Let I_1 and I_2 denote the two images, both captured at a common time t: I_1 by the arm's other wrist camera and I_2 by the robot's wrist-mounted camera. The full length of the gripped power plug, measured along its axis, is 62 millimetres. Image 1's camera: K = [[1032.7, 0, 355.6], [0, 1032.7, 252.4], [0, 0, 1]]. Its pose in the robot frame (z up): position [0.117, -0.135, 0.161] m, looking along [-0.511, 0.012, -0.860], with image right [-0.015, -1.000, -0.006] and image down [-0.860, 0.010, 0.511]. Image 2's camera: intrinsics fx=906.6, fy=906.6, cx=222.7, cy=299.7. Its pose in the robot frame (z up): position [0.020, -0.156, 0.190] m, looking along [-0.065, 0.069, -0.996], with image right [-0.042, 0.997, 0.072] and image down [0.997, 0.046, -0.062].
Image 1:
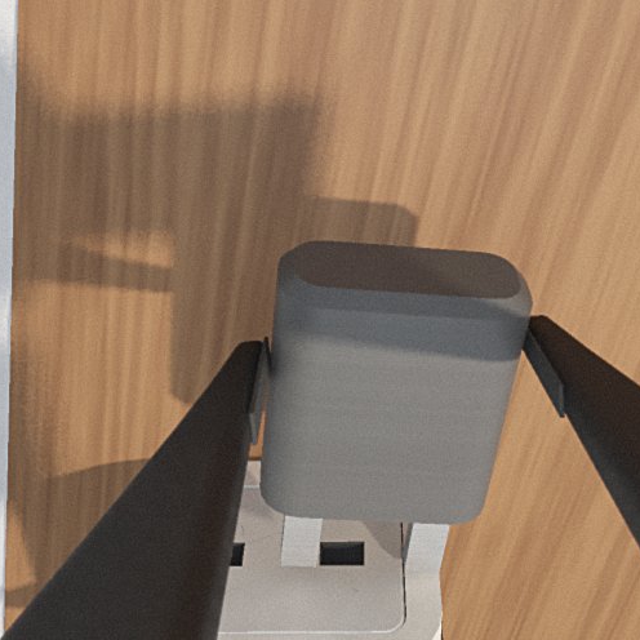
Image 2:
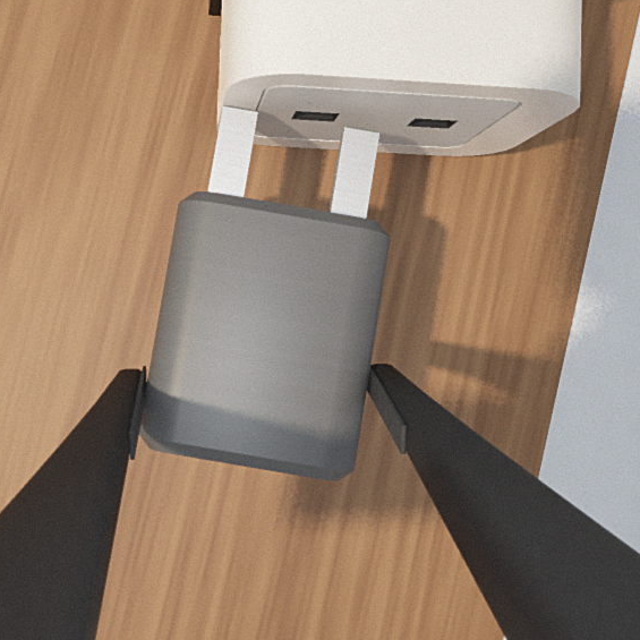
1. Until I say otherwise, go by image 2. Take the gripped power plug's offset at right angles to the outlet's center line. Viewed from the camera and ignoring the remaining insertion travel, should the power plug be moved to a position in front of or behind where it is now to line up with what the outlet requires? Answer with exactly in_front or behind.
behind
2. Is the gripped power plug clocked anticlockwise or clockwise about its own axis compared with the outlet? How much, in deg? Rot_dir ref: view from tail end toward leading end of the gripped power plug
3 degrees anticlockwise
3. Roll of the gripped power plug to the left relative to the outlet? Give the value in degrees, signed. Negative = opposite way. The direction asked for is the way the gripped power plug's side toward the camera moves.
+3
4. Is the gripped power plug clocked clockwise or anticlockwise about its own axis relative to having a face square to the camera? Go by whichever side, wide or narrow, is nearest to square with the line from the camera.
Clockwise
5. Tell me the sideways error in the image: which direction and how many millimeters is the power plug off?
Left, 13.3 mm
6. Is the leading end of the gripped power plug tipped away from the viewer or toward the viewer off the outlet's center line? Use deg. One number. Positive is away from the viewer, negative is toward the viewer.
+2
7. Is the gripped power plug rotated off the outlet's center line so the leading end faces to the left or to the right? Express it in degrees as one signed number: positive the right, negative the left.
+7
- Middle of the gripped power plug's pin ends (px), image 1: [359, 561]
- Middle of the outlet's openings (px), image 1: [281, 554]
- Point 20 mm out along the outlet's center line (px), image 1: [275, 471]
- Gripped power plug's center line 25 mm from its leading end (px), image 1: [376, 456]
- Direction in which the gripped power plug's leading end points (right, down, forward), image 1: [-0.11, 0.85, 0.51]
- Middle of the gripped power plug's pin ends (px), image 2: [300, 120]
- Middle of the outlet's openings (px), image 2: [373, 120]
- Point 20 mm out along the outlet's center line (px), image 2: [370, 226]
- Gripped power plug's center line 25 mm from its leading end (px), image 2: [277, 256]
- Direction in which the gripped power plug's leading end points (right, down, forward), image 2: [0.17, -0.98, 0.08]
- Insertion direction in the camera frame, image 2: [0.04, -1.00, 0.06]
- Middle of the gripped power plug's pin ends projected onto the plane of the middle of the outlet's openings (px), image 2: [300, 109]
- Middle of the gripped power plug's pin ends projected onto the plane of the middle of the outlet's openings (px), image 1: [359, 569]
